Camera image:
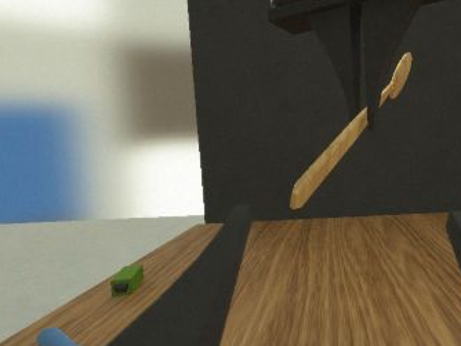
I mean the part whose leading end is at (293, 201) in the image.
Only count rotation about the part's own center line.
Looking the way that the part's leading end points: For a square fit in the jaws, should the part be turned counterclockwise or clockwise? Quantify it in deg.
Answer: 23.9° clockwise
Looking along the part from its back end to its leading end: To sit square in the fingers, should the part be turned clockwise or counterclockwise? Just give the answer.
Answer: Clockwise
